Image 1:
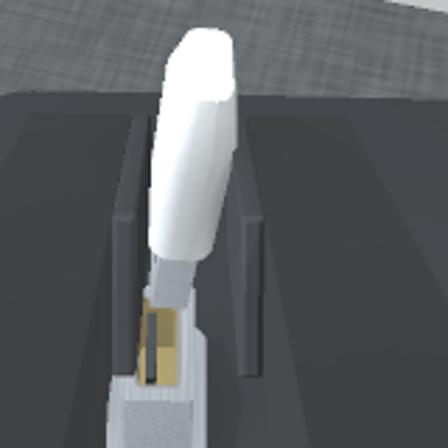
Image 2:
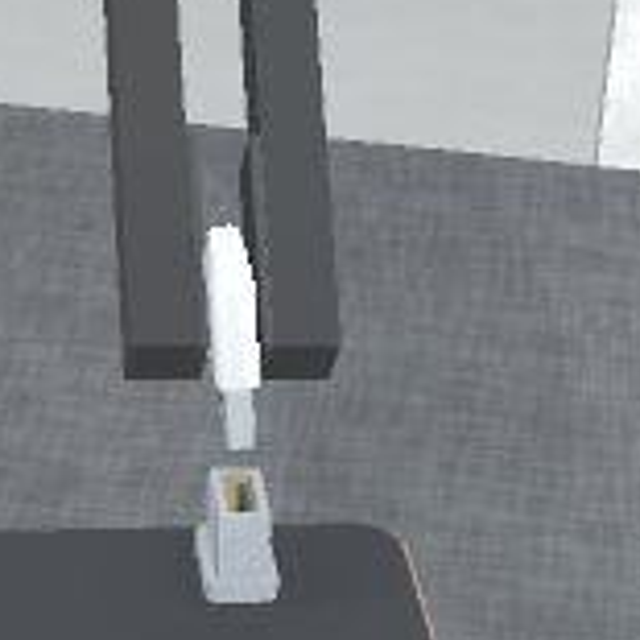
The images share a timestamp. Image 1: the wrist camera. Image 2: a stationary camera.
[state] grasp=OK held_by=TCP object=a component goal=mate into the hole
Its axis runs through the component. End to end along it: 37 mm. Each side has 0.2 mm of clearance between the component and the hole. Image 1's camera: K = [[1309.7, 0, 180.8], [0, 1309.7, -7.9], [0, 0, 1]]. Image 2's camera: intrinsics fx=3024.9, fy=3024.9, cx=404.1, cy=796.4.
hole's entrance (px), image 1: [158, 341]
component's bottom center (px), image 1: [168, 266]
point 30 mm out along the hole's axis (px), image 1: [160, 197]
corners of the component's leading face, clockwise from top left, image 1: [151, 223], [187, 226], [186, 310], [149, 308]
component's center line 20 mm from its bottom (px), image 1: [188, 166]
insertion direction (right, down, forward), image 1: [-0.02, 0.72, 0.69]
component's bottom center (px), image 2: [238, 432]
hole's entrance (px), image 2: [239, 492]
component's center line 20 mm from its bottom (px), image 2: [231, 330]
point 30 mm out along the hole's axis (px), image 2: [247, 343]
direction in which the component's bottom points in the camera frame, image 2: [0.02, 0.80, 0.60]
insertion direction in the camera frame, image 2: [-0.08, 0.79, 0.60]
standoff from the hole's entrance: 14 mm
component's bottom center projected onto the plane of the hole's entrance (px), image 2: [235, 499]
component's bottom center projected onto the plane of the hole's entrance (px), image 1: [167, 326]

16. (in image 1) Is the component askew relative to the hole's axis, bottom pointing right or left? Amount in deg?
5° left

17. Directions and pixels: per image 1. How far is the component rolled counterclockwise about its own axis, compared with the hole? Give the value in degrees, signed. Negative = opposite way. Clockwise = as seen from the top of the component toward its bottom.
0

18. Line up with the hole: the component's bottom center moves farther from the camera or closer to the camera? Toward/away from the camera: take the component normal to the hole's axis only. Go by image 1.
closer

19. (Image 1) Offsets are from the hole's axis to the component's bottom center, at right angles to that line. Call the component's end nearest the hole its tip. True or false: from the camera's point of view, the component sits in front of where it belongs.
False

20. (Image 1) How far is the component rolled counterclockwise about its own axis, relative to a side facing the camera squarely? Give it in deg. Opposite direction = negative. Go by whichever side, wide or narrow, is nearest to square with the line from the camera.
8

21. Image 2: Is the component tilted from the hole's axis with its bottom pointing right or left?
right

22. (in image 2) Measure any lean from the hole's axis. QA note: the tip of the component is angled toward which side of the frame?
Right
